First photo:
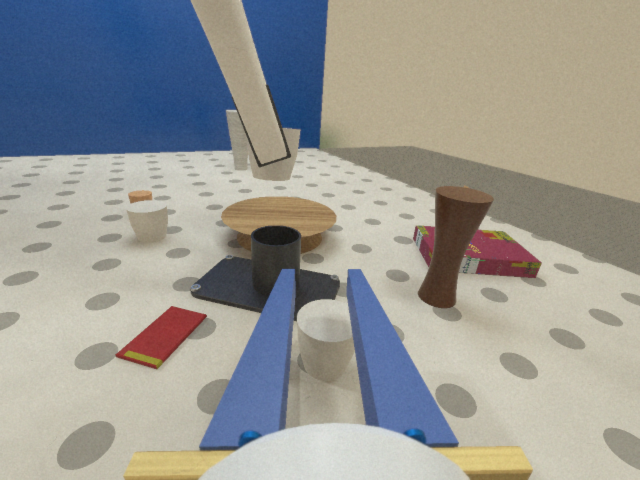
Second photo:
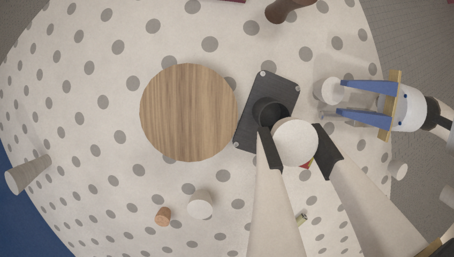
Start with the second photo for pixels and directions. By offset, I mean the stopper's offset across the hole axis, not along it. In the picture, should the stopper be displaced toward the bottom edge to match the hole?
No
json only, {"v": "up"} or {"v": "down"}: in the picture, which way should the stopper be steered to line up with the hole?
{"v": "up"}
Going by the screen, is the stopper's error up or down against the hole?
The error is down on the screen.
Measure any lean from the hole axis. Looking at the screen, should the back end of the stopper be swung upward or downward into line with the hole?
downward
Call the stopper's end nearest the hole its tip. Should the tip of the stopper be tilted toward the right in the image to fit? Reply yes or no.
no
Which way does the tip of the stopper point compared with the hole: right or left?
Right
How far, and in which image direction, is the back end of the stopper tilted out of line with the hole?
6° to the left
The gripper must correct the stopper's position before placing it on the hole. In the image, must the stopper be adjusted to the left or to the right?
To the right
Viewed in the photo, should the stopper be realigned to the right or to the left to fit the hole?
Right
